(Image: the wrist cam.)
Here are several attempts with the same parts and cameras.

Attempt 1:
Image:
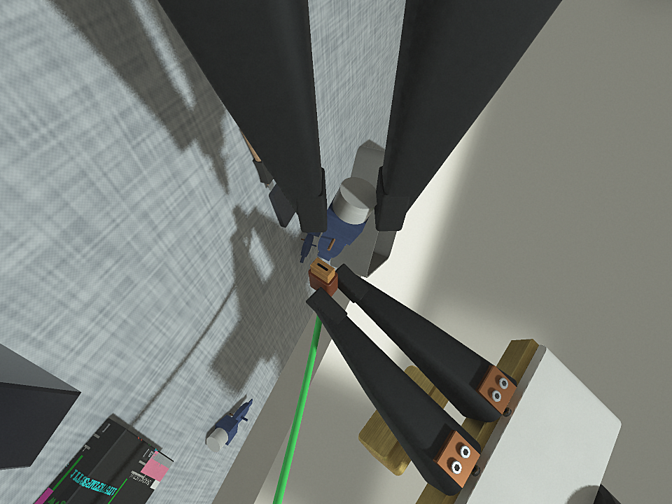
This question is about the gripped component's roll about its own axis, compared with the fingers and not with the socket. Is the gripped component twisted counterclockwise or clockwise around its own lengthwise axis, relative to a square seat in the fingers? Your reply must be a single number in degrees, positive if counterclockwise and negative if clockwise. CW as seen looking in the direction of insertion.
-23
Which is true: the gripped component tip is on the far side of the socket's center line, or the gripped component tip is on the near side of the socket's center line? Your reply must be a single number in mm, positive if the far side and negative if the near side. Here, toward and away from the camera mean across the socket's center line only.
-1.5
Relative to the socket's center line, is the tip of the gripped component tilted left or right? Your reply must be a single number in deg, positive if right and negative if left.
-16
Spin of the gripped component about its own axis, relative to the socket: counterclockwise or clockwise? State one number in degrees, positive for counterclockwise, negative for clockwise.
+13
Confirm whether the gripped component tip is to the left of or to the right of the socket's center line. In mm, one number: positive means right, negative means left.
+0.7

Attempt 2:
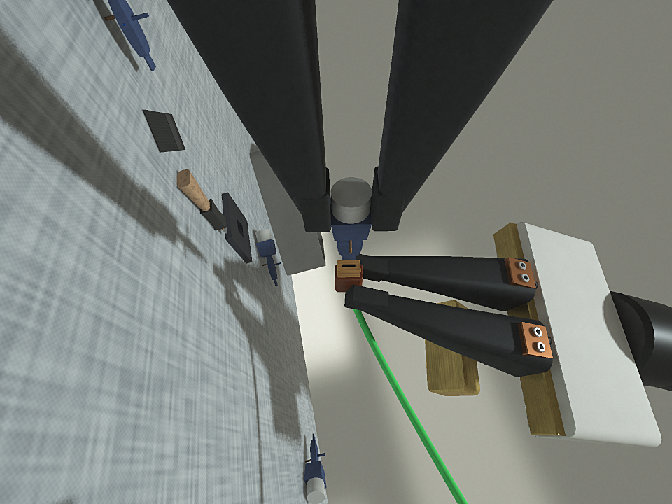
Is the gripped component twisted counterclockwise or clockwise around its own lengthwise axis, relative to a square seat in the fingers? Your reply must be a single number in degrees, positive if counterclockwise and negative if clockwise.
0
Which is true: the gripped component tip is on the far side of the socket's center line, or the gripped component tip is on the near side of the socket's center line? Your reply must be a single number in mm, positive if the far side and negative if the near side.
0.0
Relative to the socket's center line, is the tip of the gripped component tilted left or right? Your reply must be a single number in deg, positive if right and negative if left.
0
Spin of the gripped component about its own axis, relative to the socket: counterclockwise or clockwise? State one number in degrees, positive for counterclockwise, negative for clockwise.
0
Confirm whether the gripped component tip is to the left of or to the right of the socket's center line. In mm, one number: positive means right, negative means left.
0.0

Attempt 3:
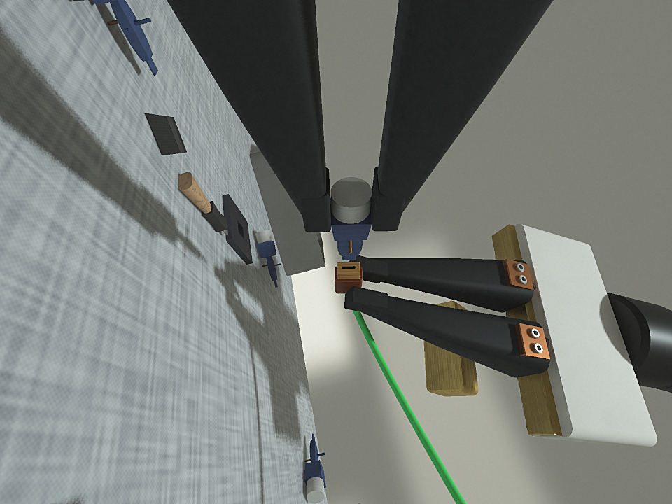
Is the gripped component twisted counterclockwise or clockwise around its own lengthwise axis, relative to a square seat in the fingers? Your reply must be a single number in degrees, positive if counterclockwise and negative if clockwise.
0
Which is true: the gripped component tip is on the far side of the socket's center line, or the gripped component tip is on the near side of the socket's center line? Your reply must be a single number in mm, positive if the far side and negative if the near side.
+0.1
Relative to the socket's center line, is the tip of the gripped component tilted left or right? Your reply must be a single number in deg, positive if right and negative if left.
0
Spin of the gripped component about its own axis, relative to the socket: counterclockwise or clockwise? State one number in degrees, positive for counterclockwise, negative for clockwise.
0
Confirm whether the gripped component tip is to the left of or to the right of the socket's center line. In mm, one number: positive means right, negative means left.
0.0

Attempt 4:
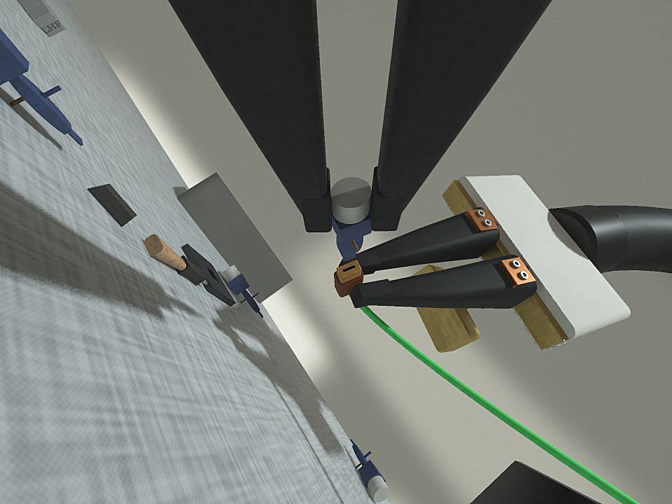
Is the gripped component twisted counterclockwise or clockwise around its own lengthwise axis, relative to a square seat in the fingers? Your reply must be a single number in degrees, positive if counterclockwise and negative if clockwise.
+23
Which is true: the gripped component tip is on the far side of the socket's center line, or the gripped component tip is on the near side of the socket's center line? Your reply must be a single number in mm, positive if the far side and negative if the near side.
0.0
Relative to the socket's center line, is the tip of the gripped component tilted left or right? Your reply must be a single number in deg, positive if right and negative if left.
0
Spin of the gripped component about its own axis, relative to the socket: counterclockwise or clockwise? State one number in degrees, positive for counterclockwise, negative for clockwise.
0
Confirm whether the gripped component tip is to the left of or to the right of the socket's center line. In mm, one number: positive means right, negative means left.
0.0

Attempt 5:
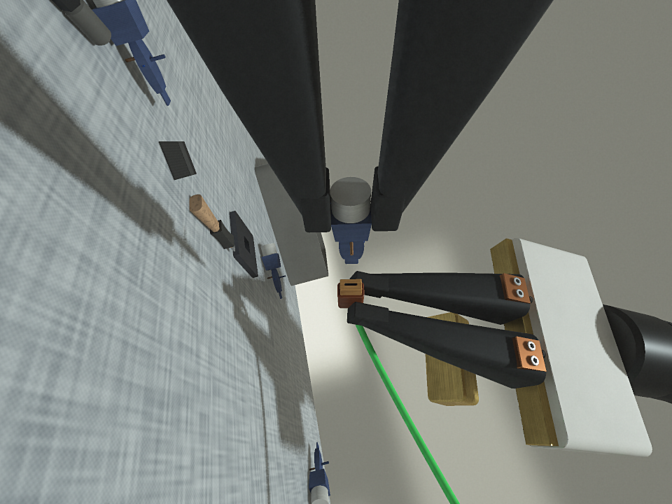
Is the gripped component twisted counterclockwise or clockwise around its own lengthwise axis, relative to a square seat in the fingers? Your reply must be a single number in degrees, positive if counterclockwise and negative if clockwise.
0
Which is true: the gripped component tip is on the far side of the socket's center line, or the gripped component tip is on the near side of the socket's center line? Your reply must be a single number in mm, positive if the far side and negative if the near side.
+2.2
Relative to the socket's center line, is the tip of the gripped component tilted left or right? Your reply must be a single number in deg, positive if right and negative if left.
+1
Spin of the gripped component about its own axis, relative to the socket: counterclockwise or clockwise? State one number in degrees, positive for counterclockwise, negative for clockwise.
0
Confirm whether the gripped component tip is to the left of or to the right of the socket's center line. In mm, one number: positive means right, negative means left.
+0.1

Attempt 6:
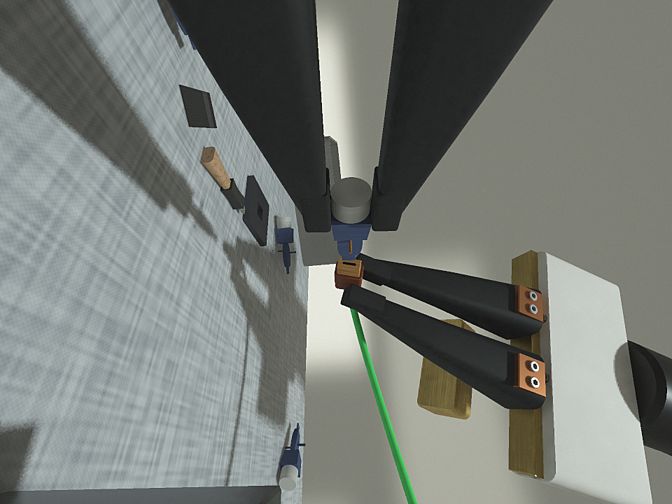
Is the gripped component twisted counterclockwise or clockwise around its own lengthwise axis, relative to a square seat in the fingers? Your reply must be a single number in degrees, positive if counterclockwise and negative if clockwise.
+1
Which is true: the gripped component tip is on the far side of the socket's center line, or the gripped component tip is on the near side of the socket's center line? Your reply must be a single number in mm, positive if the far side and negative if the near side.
-1.3
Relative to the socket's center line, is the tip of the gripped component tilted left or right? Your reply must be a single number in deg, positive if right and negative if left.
0
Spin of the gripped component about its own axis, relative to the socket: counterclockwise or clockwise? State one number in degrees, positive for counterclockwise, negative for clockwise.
+12
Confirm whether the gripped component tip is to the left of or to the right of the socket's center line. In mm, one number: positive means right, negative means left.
-0.2

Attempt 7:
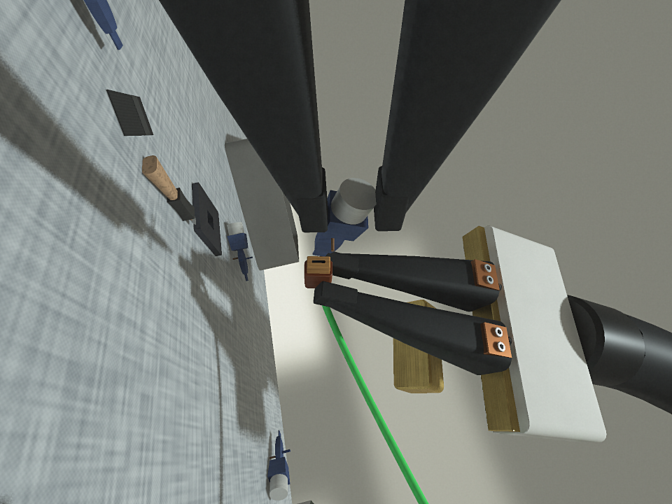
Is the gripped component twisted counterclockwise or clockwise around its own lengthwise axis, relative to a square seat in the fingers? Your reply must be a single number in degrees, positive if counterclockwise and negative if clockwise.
0
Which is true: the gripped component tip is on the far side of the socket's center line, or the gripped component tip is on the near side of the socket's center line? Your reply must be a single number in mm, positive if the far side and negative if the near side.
0.0
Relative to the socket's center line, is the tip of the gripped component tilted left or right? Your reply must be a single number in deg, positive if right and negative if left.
-15
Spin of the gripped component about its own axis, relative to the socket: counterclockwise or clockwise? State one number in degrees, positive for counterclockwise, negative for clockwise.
0
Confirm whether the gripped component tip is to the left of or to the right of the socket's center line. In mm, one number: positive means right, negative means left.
0.0

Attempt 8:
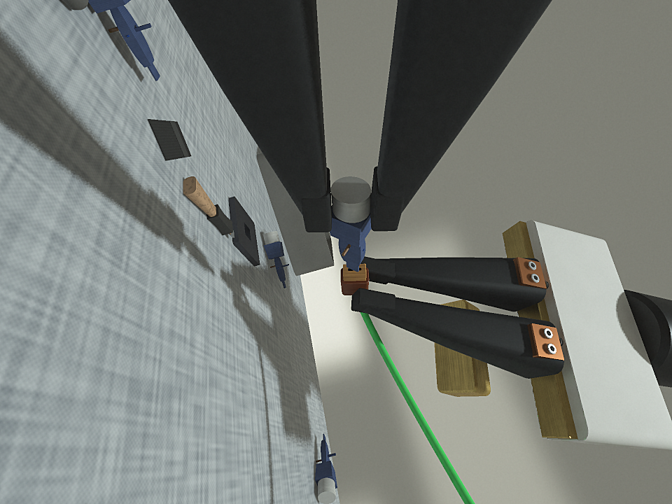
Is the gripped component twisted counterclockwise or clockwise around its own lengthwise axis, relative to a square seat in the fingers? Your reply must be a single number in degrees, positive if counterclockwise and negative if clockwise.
-30
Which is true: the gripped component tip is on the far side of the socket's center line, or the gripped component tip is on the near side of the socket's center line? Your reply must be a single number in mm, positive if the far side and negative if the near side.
-3.1
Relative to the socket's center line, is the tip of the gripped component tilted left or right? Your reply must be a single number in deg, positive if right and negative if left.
0
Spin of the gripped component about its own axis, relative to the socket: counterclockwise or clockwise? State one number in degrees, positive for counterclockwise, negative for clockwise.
-30
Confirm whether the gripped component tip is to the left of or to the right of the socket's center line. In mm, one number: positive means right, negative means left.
-0.9
